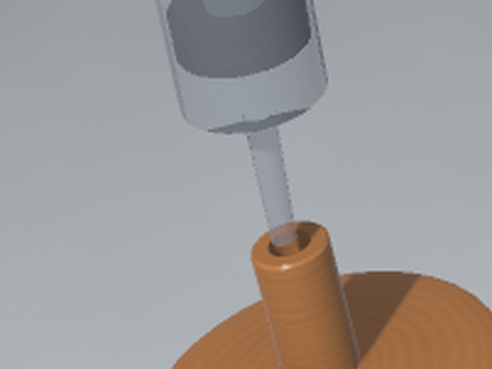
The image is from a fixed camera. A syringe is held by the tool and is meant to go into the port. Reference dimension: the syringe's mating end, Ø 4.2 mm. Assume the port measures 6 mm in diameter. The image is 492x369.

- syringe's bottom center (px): [284, 238]
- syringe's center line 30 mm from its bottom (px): [245, 48]
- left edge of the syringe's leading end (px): [272, 242]
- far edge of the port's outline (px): [286, 231]
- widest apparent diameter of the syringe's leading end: 26 px
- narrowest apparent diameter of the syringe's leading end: 14 px
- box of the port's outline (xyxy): [267, 229, 311, 256]
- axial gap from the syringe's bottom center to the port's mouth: 3 mm
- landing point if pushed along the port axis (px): [288, 255]
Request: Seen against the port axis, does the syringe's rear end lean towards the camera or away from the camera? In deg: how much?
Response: towards, 2°
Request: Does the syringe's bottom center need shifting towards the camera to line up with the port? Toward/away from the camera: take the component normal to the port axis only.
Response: no
